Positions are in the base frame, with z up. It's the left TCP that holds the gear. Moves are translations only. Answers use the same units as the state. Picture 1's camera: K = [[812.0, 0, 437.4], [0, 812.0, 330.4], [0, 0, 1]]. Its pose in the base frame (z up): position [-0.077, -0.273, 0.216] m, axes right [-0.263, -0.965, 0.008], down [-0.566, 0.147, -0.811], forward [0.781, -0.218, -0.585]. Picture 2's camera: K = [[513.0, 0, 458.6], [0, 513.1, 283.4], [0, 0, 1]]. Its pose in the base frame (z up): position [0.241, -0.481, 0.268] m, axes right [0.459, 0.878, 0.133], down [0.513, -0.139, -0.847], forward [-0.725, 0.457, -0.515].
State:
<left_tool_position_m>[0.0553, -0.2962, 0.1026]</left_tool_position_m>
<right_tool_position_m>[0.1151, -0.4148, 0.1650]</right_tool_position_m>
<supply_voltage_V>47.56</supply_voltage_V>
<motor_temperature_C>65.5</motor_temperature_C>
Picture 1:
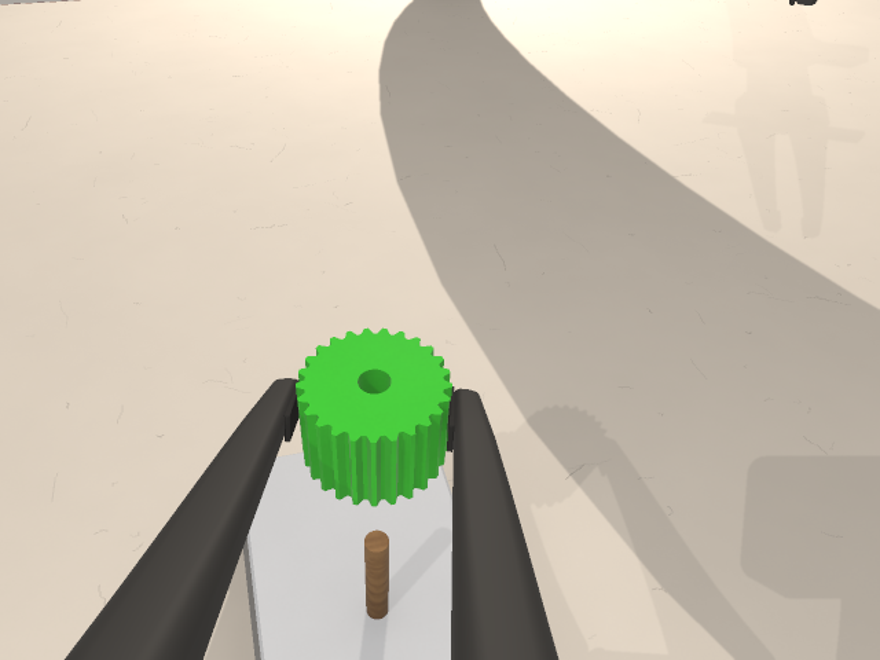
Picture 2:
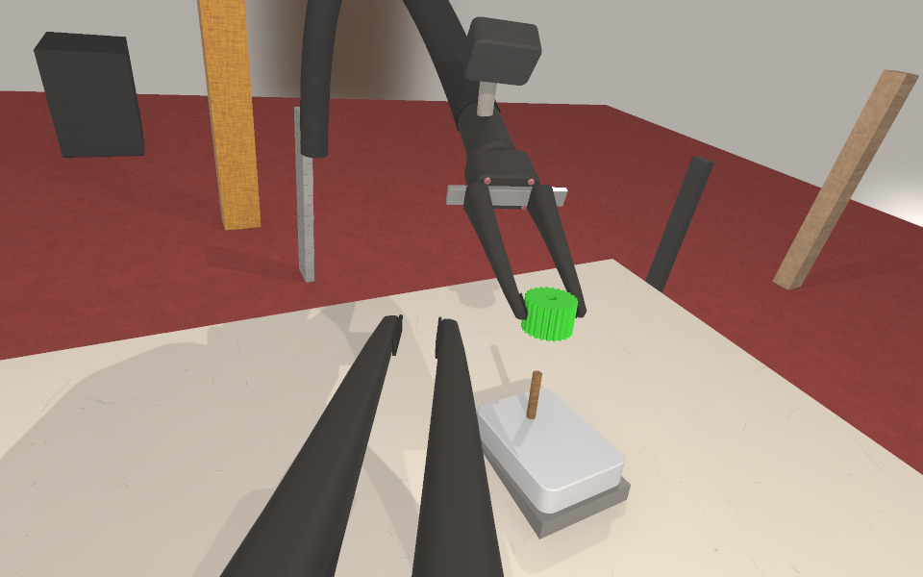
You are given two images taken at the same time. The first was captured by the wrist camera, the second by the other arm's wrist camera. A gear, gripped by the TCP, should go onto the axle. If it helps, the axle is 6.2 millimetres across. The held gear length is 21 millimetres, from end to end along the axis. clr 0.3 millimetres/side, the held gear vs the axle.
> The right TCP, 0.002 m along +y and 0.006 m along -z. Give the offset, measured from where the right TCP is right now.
[0.0000, 0.0020, -0.0060]
